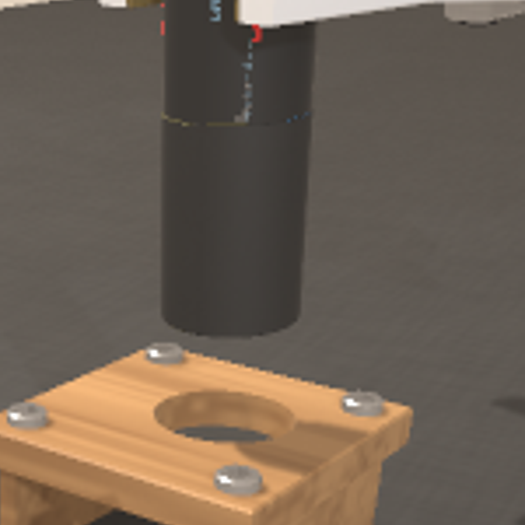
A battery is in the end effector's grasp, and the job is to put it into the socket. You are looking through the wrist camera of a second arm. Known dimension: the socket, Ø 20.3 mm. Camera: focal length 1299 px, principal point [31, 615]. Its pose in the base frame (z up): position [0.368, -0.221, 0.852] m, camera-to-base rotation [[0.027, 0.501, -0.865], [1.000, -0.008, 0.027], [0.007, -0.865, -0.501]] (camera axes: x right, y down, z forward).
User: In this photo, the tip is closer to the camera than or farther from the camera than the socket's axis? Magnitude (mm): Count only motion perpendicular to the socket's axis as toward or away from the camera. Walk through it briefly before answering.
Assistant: Tip at [230, 315], socket at [224, 415]
Gap along the axis ≈ 16.2 mm
Pushed straight in, it lands at [220, 430]
Its miss has a component of 14.6 px closer to the camera
Scale that way ≈ 2.61 px/mm
Offset = 14.6 / 2.61 = 5.6 mm
So: Closer, 5.6 mm

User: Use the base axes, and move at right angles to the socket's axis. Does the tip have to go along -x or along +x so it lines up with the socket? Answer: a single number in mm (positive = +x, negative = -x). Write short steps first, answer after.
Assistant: Move right ≈ 0.3 mm, along [0.18, 0.98, 0.00]
Move farther from the camera ≈ 5.6 mm, along [-0.98, 0.18, 0.00]
x: 0.3 × 0.18 + 5.6 × -0.98 = -5.4 mm
So: -5.4

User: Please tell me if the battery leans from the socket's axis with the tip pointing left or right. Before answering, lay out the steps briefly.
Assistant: Tip at [230, 315]
30 mm back along its center line: [237, 75]
If it were straight, that would be at [250, 73]
The difference has a component of 12.9 px left
At about 8.34 px/mm, that's 12.9 / 8.34 = 1.5 mm
Its top leans asin(1.5 / 30) = 3° that way, so its tip points right
So: Right

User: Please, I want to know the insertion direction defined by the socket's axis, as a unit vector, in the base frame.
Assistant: [0.00, 0.00, -1.00]

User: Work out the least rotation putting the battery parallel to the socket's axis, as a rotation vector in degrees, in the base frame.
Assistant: [-3, -2, 0]

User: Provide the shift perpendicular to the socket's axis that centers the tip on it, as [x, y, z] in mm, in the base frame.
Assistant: [-5.4, 1.4, 0.0]

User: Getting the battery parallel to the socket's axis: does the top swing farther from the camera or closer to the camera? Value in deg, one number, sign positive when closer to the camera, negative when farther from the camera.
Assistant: -2

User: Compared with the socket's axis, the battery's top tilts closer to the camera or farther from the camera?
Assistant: Closer

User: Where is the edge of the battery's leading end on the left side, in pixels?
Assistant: [161, 315]

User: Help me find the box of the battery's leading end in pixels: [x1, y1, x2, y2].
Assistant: [161, 293, 299, 340]

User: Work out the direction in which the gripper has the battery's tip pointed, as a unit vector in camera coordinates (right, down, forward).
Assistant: [0.05, 0.85, 0.53]

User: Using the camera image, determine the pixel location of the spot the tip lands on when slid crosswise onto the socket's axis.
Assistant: [233, 303]

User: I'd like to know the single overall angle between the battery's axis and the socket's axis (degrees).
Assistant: 4°
